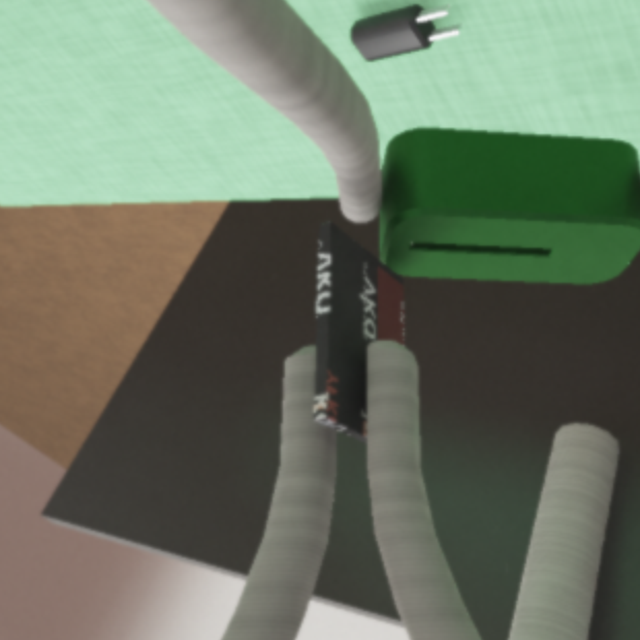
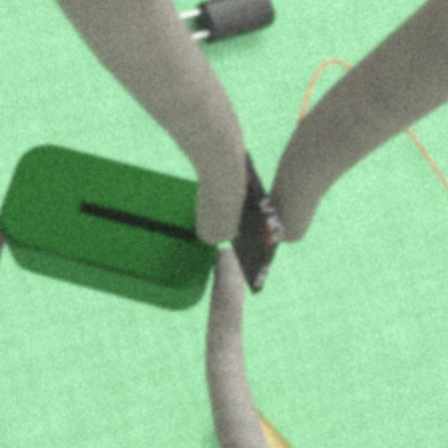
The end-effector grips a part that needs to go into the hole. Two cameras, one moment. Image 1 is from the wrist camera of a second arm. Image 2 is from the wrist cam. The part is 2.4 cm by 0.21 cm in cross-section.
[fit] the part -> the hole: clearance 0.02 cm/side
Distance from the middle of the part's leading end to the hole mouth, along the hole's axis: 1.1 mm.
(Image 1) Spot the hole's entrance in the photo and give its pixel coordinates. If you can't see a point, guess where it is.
(482, 249)
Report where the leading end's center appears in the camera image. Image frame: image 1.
(364, 252)
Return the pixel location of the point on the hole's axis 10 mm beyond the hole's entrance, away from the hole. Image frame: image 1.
(485, 303)
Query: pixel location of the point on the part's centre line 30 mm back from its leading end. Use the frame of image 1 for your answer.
(363, 426)
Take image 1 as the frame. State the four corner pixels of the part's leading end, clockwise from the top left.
(319, 223), (330, 220), (403, 277), (393, 280)
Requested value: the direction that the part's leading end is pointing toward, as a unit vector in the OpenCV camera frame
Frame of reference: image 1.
[-0.02, -0.88, 0.47]
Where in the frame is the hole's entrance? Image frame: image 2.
(137, 221)
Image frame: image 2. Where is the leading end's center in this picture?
(234, 241)
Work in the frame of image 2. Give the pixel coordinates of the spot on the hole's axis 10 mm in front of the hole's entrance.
(136, 200)
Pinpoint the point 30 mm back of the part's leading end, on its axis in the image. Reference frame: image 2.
(249, 175)
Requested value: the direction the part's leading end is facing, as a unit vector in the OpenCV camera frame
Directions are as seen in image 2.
[-0.01, 0.31, 0.95]
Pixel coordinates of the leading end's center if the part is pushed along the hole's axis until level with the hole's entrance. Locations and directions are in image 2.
(233, 242)
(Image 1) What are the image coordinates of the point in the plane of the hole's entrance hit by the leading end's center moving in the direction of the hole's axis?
(364, 246)
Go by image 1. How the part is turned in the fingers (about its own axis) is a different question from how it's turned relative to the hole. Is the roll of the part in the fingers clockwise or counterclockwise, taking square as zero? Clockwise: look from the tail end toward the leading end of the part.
counterclockwise
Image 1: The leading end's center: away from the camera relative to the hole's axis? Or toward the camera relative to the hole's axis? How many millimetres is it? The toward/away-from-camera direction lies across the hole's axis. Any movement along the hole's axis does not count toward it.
toward, 2.5 mm
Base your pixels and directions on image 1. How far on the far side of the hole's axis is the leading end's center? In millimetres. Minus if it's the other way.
-2.5
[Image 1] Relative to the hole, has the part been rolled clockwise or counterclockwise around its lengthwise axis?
clockwise
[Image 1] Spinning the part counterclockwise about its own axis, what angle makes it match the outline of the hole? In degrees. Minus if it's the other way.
54
